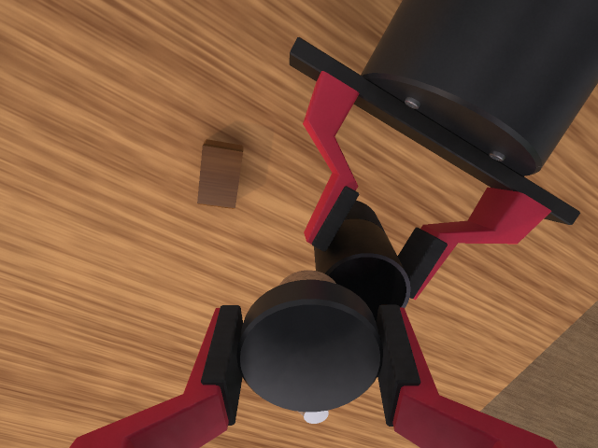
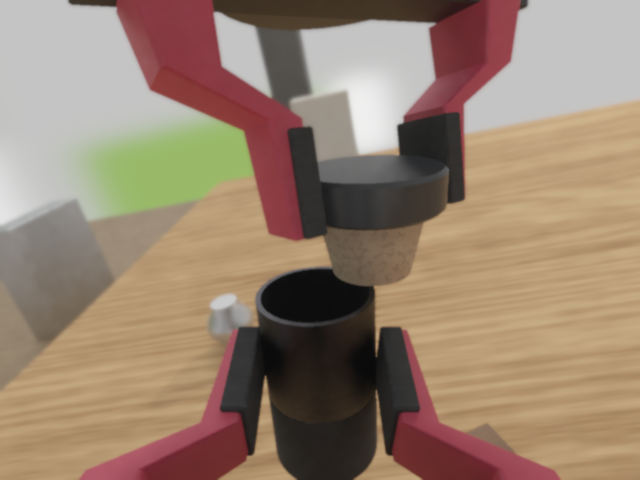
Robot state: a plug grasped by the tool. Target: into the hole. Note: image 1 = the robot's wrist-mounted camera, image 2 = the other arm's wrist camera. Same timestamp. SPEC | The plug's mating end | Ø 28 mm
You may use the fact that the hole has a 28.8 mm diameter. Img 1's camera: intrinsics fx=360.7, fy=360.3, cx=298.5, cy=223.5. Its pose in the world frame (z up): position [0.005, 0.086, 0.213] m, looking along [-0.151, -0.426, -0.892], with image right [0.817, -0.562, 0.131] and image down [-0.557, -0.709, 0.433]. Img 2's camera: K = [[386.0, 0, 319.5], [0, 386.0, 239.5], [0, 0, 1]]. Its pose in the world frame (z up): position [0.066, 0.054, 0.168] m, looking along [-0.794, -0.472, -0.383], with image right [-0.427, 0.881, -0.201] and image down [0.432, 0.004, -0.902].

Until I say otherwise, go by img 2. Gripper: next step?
Shift the plug 15.9 mm left and 10.7 mm to the near side. Then slide it straight in.
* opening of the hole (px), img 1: (363, 294)
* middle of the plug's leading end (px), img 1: (307, 298)
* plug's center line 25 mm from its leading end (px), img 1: (309, 351)
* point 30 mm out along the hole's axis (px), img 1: (382, 359)
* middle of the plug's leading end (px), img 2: (371, 267)
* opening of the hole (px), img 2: (315, 292)
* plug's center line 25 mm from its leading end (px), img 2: (370, 182)
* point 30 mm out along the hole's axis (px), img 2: (306, 180)
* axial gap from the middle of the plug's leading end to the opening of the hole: 1.3 mm
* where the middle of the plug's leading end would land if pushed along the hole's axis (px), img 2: (371, 271)
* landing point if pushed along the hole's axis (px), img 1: (307, 296)
